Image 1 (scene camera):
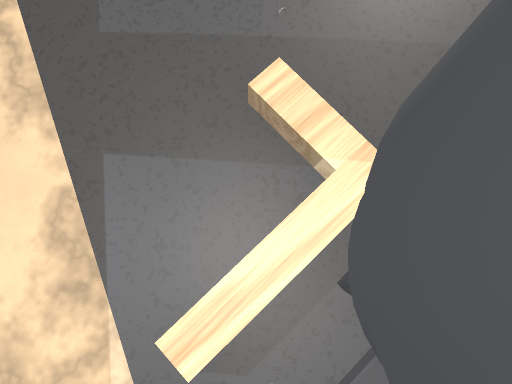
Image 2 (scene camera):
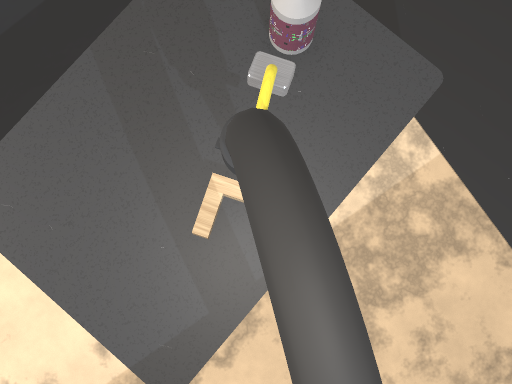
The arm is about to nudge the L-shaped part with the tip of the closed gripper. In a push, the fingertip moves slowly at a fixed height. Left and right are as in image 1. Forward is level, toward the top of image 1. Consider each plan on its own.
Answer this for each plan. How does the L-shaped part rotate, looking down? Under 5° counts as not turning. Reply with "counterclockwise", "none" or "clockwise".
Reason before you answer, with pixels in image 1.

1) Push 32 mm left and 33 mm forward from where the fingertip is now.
Center of mass: [289, 210]
Path: [351, 274] to [288, 209]
Looking along the push, its line passes 1 mm right of the center of mass.
That leaves almost no lever to turn it.
Answer: none

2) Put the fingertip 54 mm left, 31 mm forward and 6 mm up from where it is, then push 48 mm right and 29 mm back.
Center of mass: [289, 210]
Path: [245, 212] to [342, 270]
Looking along the push, its line passes 13 mm right of the center of mass.
Pushing on the right turns it counterclockwise.
Answer: counterclockwise

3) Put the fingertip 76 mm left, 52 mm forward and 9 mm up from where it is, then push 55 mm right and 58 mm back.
Center of mass: [289, 210]
Path: [203, 170] to [315, 287]
Looking along the push, its line passes 18 mm right of the center of mass.
Pushing on the right turns it counterclockwise.
Answer: counterclockwise

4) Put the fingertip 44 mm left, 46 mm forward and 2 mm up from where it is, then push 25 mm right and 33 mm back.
Center of mass: [289, 210]
Path: [265, 185] to [314, 248]
Looking along the push, its line passes 2 mm right of the center of mass.
That leaves almost no lever to turn it.
Answer: none

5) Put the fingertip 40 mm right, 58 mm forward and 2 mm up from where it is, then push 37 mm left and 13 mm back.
Center of mass: [289, 210]
Path: [421, 164] to [354, 187]
Looking along the push, its line passes 1 mm right of the center of mass.
That leaves almost no lever to turn it.
Answer: none

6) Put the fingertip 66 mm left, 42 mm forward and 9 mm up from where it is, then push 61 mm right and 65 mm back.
Center of mass: [289, 210]
Path: [222, 190] to [349, 324]
Looking along the push, its line passes 18 mm right of the center of mass.
Pushing on the right turns it counterclockwise.
Answer: counterclockwise

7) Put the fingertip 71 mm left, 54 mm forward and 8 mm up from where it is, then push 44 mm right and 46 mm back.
Center of mass: [289, 210]
Path: [213, 168] to [300, 258]
Looking along the push, its line passes 14 mm right of the center of mass.
Pushing on the right turns it counterclockwise.
Answer: counterclockwise

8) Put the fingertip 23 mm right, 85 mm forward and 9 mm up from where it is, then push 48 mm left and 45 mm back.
Center of mass: [289, 210]
Path: [390, 112] to [304, 194]
The line of the push goes through the center of mass.
That leaves almost no lever to turn it.
Answer: none
